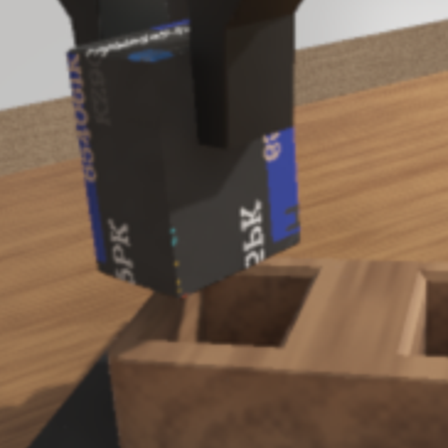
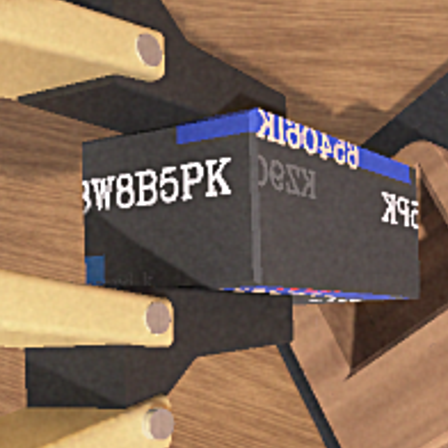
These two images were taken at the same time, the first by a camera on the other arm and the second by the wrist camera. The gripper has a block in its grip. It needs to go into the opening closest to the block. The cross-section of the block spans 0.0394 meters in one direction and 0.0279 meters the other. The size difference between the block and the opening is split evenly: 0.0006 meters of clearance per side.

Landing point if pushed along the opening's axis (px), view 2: (368, 245)
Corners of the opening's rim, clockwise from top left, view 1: (200, 266), (312, 269), (276, 343), (148, 336)
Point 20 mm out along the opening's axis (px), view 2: (330, 269)

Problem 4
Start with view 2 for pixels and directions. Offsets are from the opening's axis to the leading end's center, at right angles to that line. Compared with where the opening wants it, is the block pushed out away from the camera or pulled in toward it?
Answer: Pushed out

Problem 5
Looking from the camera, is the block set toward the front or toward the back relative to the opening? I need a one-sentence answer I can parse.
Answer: It is set toward the back.
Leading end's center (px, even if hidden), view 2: (344, 241)
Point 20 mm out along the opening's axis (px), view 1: (228, 220)

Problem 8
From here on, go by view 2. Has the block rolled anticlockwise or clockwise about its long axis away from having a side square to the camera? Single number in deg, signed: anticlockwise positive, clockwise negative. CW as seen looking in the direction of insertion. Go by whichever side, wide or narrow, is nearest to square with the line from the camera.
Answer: 13
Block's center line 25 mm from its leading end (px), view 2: (270, 228)
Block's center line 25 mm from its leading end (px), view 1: (189, 156)
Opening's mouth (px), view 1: (235, 301)
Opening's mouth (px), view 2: (380, 274)
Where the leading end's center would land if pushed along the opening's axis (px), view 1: (204, 298)
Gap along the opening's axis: 10 mm
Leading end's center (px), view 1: (200, 259)

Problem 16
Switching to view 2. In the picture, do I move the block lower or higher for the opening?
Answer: Move it lower in the picture.

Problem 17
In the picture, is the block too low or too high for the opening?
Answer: It's too high in the picture.

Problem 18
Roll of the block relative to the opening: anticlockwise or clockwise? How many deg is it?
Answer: 29° clockwise

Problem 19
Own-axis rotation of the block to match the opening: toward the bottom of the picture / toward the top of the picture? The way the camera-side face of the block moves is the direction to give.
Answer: Up

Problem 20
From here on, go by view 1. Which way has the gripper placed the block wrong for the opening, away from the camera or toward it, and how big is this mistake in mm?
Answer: Away from the camera, 3 mm.

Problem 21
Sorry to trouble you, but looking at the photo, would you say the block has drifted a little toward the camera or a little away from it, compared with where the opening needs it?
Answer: away
